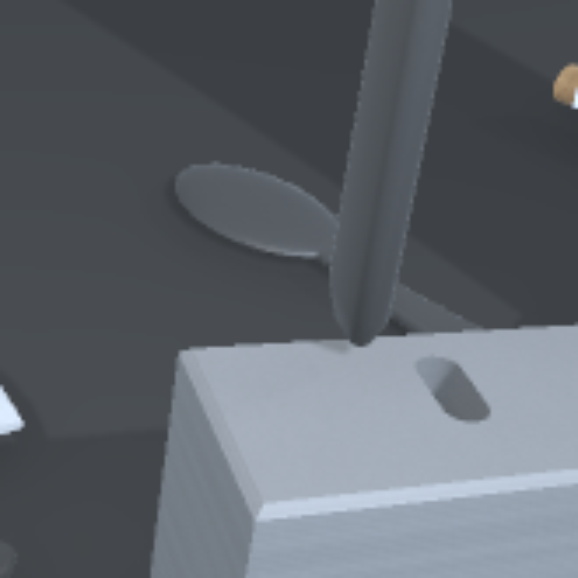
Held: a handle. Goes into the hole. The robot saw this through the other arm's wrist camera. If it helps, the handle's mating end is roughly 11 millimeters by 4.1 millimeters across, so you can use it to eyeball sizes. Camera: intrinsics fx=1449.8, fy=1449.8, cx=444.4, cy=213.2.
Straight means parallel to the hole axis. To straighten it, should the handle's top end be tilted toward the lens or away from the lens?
Away from the lens, 5.1 degrees.
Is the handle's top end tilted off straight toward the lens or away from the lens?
Toward the lens, 5.1 degrees.
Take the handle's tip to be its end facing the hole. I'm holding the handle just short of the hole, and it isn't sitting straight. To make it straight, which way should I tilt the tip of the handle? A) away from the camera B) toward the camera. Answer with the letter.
B
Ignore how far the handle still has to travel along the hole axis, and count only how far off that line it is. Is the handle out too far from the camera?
Yes
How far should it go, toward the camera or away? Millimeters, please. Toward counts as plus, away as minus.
+3 mm
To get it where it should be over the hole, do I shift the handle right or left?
right
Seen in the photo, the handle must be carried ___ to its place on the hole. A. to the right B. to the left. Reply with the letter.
A
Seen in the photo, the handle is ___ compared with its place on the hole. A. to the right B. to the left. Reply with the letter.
B
